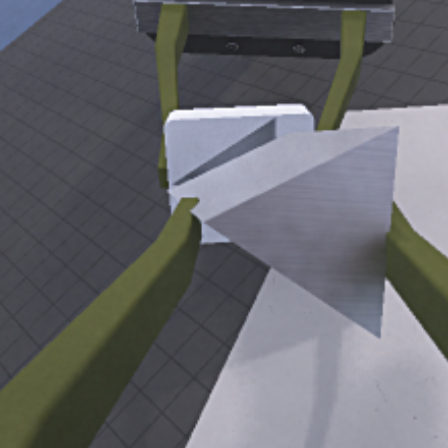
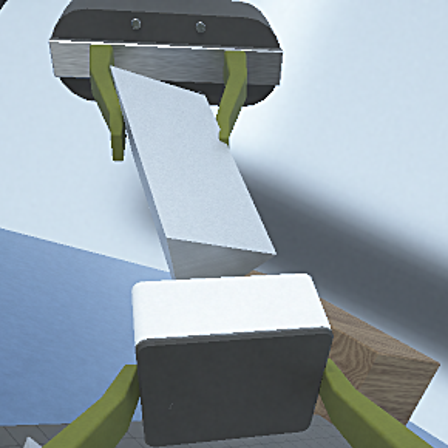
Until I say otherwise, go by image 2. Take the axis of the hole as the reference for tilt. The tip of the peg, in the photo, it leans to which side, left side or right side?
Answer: right

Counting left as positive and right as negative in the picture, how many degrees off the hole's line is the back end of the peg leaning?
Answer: 6.4°

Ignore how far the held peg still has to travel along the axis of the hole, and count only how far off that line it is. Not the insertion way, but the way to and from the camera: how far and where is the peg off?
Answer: 1.1 mm too close to the camera

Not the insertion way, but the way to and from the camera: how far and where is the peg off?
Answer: 1.1 mm too close to the camera

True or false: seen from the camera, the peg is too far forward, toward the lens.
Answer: True

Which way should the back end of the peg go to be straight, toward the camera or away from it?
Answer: Away from the camera, by 11.0°.
